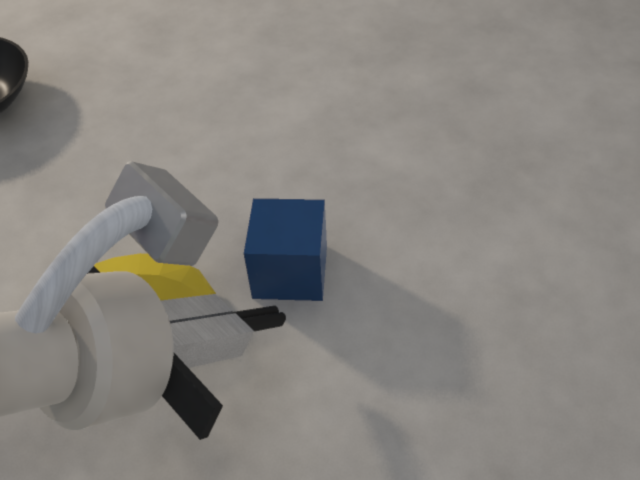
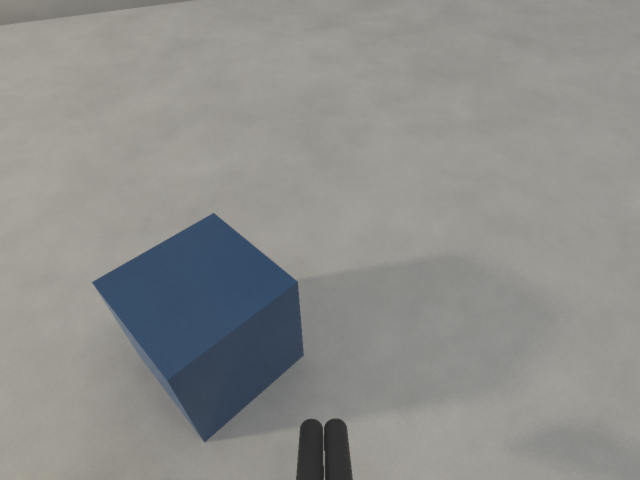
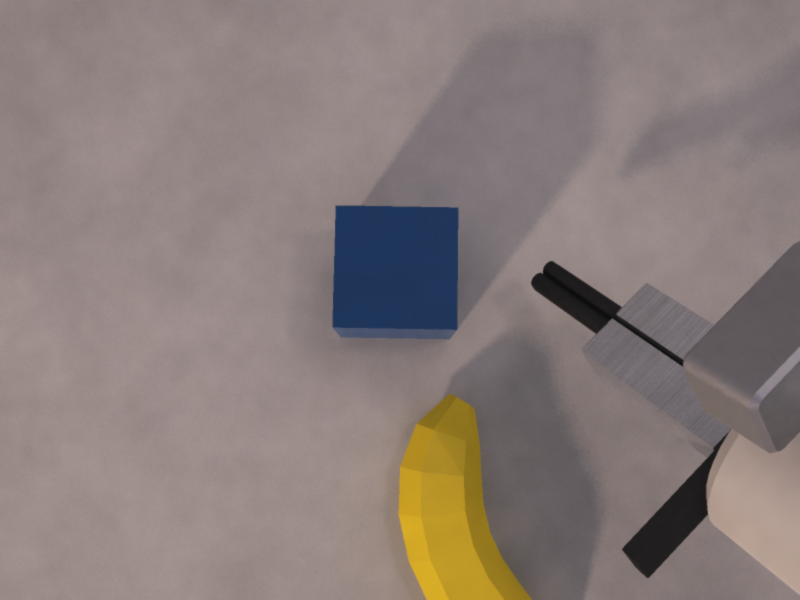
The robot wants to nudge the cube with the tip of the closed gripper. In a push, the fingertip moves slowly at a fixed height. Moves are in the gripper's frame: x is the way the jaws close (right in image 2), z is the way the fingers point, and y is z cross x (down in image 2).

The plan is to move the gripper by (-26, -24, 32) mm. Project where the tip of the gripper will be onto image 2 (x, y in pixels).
(247, 315)

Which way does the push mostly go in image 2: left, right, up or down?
up

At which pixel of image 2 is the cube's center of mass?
(209, 322)

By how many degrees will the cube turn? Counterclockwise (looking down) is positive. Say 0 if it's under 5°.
11

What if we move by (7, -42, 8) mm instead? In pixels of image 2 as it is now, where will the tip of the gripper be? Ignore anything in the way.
(344, 281)

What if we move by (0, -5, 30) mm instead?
(322, 368)

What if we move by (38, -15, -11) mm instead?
(474, 403)

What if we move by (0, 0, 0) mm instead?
(323, 432)

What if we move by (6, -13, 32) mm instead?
(337, 343)

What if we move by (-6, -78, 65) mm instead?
(304, 163)

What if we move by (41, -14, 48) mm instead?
(426, 325)

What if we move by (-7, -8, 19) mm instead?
(299, 375)
